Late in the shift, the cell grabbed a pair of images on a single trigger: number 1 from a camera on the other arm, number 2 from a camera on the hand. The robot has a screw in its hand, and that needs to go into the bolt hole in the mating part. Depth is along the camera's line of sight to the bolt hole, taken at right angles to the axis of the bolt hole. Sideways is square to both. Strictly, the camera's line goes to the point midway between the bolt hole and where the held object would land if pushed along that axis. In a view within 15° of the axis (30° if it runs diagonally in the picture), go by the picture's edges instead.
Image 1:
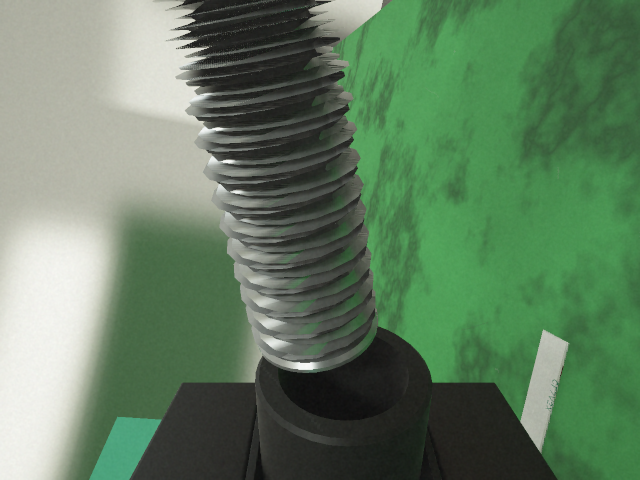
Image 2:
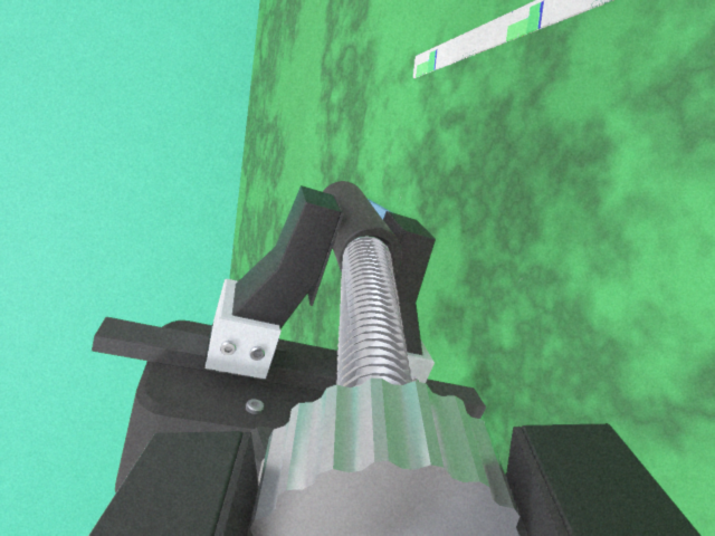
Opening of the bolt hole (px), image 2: (371, 258)
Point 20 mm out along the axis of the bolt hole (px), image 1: (348, 166)
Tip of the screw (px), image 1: (317, 329)
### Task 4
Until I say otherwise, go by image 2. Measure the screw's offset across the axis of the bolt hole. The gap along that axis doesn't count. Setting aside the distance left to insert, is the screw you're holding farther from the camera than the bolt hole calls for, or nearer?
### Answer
Nearer
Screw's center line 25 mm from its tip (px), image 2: (369, 306)
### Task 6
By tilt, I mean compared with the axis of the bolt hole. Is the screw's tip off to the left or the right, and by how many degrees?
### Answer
The right, 9°
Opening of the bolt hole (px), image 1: (343, 368)
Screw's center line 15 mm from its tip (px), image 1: (287, 184)
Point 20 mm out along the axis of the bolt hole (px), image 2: (389, 292)
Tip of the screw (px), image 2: (366, 257)
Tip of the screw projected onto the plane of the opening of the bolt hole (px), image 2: (363, 252)
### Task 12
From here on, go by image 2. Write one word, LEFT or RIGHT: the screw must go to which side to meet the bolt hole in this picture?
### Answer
RIGHT
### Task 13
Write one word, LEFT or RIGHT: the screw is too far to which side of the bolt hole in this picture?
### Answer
LEFT
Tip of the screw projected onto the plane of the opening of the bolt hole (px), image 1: (317, 360)
